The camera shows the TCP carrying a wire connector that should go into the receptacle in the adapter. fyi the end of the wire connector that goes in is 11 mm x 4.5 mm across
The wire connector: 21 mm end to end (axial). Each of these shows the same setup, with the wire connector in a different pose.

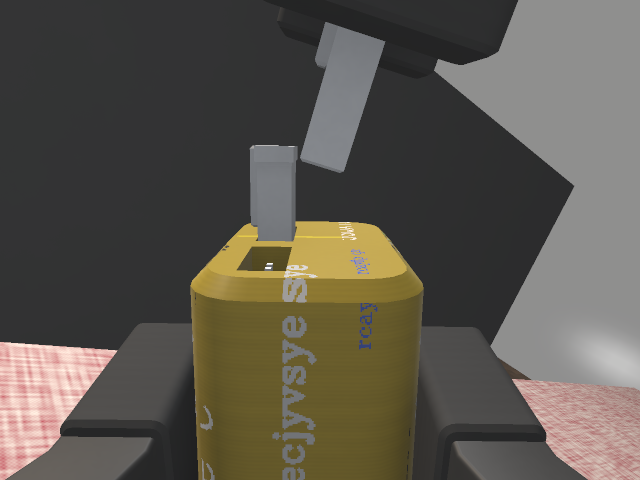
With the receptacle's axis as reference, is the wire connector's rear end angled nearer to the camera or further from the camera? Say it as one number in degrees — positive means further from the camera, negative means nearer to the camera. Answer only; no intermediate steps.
-6
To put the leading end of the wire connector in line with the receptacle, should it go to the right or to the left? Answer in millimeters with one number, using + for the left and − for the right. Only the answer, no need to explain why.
6
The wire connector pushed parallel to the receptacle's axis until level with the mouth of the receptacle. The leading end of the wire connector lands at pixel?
(320, 257)
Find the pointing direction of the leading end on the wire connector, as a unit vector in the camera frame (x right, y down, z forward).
[-0.29, 0.92, 0.27]

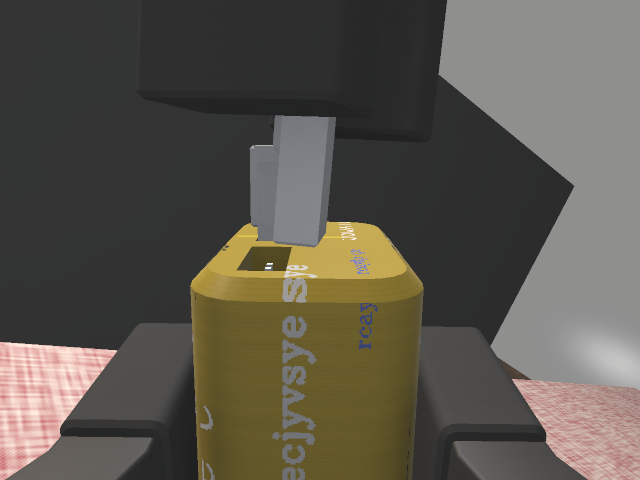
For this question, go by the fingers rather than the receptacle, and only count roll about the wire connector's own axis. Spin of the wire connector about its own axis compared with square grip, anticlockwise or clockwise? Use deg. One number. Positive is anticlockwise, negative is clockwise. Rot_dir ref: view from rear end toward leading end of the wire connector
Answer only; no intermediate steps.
21
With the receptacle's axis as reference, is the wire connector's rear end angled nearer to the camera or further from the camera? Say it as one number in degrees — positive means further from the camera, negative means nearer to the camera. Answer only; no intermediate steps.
3
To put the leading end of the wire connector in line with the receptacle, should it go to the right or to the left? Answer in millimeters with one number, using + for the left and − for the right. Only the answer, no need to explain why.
4
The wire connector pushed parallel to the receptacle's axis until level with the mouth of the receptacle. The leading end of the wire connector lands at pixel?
(301, 259)
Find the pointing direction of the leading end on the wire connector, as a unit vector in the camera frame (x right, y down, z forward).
[-0.09, 0.99, 0.14]

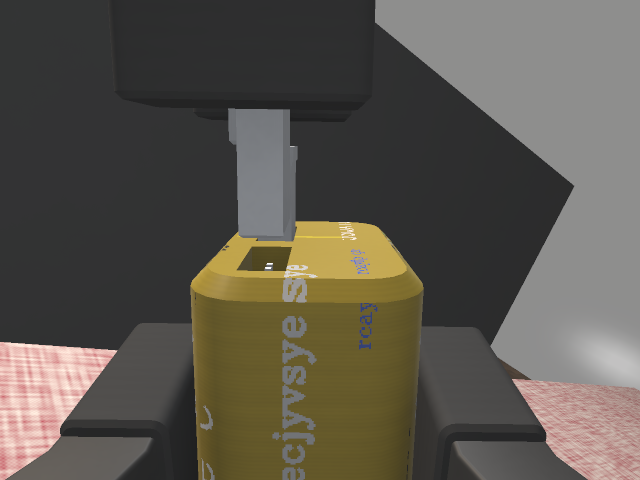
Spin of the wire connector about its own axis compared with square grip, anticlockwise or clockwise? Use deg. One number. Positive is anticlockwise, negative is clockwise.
0
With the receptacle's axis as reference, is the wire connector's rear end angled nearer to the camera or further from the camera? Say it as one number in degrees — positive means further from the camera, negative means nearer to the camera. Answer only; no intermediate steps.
0
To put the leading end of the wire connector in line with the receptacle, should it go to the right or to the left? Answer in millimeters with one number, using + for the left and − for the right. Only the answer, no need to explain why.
0
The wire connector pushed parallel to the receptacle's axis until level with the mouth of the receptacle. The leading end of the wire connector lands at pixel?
(267, 257)
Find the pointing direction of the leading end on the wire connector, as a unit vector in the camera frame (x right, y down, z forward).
[-0.01, 0.98, 0.20]

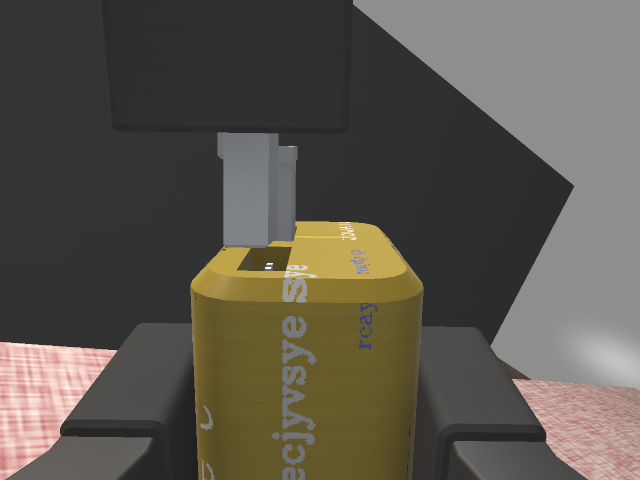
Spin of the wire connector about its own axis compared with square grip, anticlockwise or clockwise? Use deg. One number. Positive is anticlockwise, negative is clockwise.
0
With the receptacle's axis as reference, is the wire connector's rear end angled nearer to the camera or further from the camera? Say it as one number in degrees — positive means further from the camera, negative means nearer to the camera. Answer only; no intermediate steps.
7
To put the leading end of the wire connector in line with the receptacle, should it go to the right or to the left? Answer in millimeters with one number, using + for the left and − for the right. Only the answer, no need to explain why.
-2
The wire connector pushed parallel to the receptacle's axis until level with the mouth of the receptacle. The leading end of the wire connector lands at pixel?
(253, 257)
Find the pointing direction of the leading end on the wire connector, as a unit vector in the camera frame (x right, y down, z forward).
[-0.02, 1.00, 0.08]

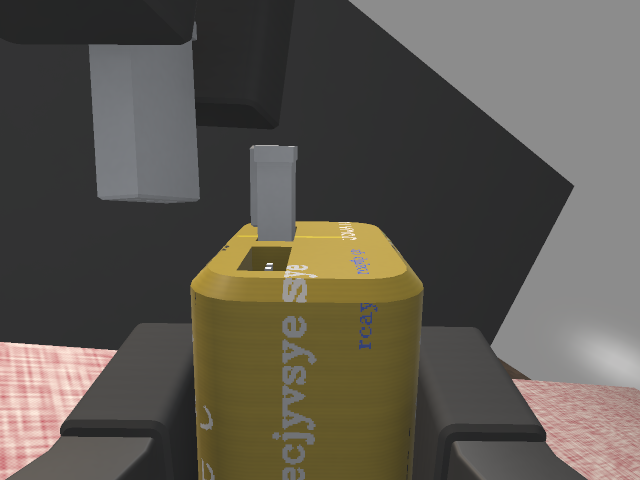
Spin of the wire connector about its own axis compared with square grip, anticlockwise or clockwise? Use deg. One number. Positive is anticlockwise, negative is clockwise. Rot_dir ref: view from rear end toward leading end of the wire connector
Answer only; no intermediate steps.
-2
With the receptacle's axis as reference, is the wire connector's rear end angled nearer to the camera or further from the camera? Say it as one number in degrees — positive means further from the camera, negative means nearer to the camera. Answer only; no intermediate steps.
10
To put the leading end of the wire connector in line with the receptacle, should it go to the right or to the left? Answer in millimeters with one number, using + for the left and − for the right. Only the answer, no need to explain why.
-12
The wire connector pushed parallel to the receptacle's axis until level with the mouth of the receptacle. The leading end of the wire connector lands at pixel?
(157, 261)
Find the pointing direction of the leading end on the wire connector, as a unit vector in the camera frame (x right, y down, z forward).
[0.04, 1.00, 0.03]

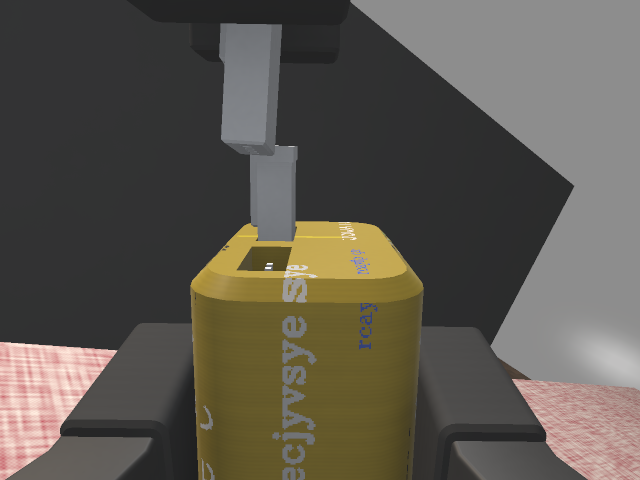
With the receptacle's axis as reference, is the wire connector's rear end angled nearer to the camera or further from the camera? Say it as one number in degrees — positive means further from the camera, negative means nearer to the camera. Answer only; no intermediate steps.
7
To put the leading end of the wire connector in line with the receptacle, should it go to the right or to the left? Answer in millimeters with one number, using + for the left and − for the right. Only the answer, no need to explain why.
-2
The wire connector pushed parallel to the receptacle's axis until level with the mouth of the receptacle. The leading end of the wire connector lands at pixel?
(251, 252)
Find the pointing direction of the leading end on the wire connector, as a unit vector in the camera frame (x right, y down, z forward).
[-0.06, 1.00, 0.07]

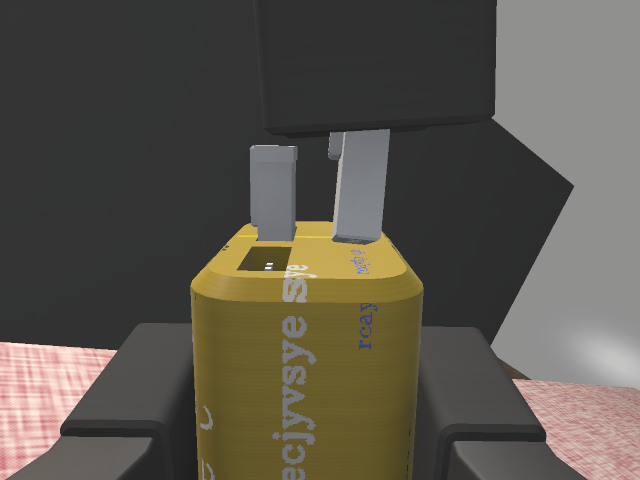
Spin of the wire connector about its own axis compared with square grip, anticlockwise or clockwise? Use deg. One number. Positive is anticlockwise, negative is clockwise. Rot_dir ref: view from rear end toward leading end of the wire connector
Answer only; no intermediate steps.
-1
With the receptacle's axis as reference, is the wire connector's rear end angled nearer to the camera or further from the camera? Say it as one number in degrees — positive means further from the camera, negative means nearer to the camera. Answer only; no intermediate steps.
14
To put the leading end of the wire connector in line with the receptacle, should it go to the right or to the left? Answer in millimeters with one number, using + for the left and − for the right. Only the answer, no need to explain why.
10
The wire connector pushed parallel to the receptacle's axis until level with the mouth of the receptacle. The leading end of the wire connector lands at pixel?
(352, 259)
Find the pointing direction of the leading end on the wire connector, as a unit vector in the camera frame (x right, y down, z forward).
[-0.09, 0.99, -0.05]

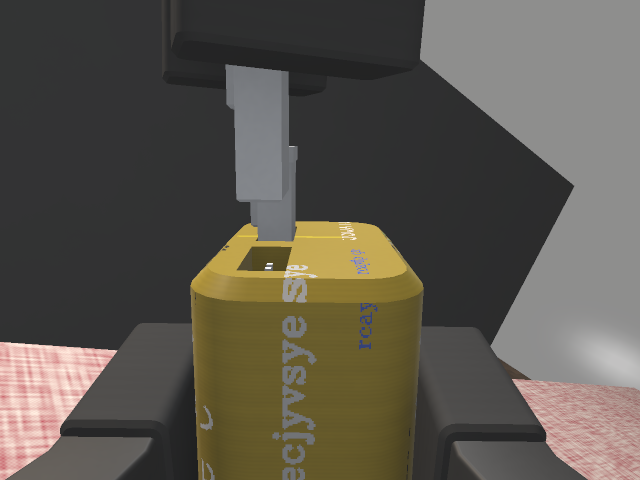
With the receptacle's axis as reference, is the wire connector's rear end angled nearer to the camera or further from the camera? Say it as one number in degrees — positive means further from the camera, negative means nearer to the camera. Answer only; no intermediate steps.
0
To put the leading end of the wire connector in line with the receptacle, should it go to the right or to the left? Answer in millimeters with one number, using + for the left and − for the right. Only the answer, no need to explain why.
0
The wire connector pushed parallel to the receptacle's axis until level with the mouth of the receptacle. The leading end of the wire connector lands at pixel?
(265, 257)
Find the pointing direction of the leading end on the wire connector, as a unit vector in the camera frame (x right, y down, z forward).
[-0.01, 0.98, 0.20]
